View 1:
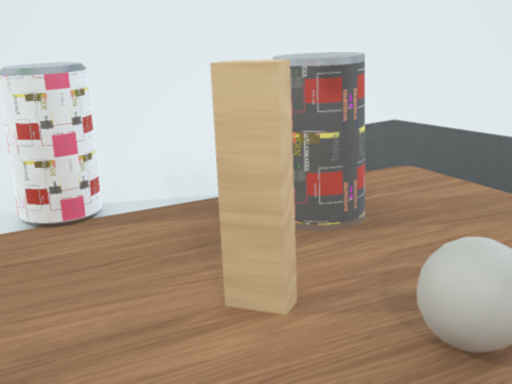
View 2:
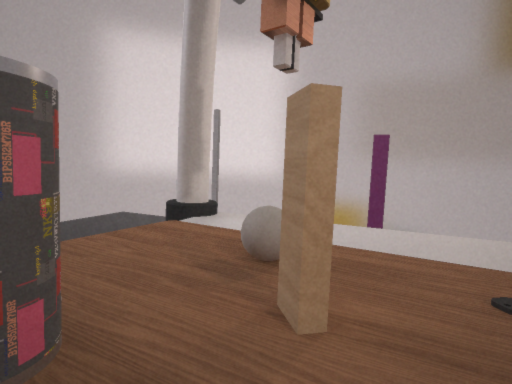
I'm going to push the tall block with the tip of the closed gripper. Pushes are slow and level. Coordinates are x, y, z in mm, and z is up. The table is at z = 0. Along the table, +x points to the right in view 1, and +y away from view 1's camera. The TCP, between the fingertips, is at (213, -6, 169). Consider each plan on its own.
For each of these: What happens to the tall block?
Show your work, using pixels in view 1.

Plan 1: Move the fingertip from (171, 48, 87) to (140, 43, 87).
Center of mass: (255, 188)
Path: (323, 141) to (263, 146)
The push is 87 mm up, and the edge of the base is 19 mm past the center of mass.
Tipping takes table friction over about 0.2, and most tables have more.
Answer: It starts to tip over.

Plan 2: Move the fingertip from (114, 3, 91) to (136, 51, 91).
Center of mass: (255, 188)
Path: (206, 155) to (255, 134)
The push is 91 mm up, and the edge of the base is 9 mm past the center of mass.
Tipping takes table friction over about 0.1, and most tables have more.
Answer: It starts to tip over.
